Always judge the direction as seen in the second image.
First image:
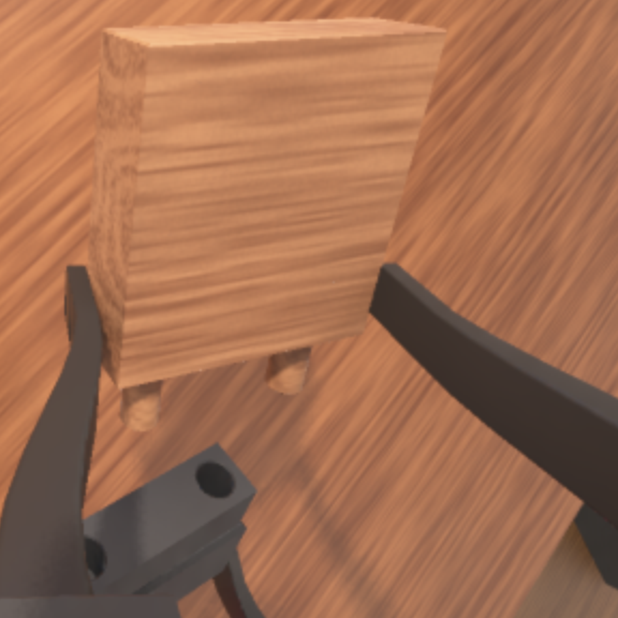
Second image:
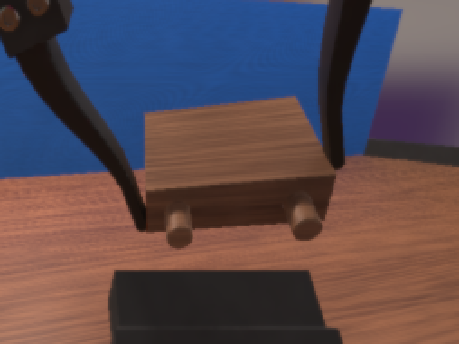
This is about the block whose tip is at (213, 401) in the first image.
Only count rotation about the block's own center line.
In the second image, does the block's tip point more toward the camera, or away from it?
Toward

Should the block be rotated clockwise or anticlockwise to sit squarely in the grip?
Anticlockwise
